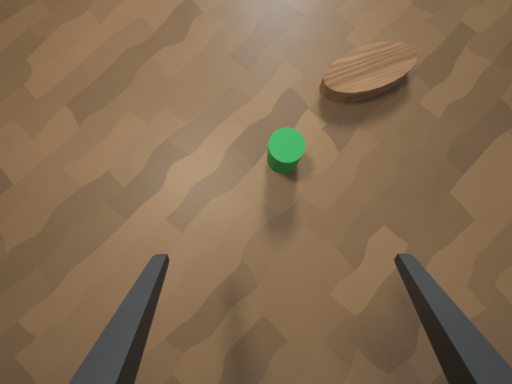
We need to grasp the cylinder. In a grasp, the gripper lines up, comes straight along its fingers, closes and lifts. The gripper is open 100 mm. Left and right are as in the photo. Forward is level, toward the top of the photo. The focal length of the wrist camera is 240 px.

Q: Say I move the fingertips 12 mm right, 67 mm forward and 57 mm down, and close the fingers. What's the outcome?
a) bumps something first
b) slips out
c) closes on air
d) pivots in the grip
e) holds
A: e
